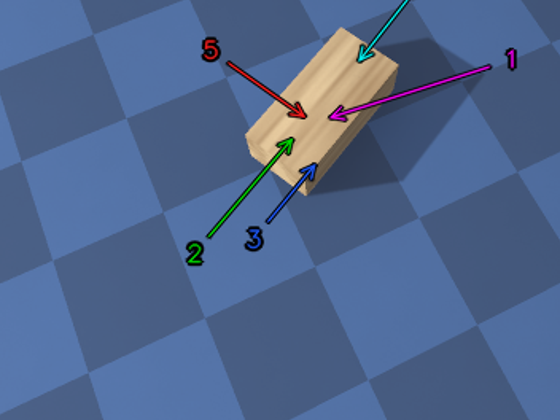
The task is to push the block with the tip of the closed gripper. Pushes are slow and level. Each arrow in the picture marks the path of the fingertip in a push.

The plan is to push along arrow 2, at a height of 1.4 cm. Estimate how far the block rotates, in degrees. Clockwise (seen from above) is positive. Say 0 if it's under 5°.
0
